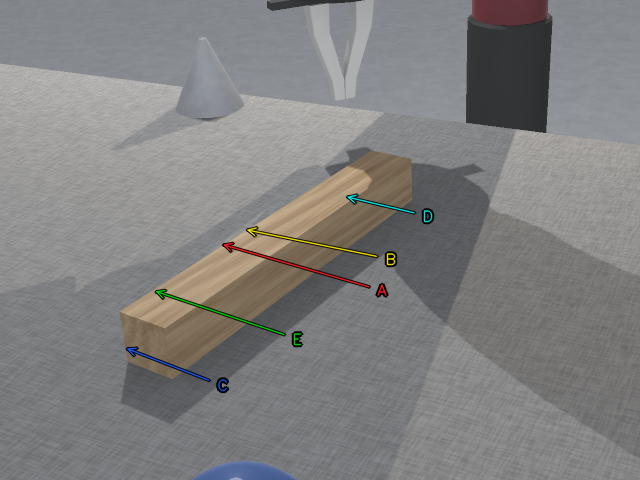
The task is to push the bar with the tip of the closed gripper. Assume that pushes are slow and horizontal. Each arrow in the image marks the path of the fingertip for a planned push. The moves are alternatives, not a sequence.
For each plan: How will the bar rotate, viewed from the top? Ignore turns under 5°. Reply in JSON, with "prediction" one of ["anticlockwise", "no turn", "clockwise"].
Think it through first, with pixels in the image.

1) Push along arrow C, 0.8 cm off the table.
Center of mass: [287, 247]
Path: [209, 380] to [127, 349]
Looking along the push, its line passes 12.6 cm left of the center of mass.
Pushing on the left turns it clockwise.
Answer: {"prediction": "clockwise"}

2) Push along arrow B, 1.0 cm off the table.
Center of mass: [287, 247]
Path: [376, 256] to [248, 230]
Looking along the push, its line passes 2.1 cm right of the center of mass.
Pushing on the right turns it counterclockwise.
Answer: {"prediction": "anticlockwise"}
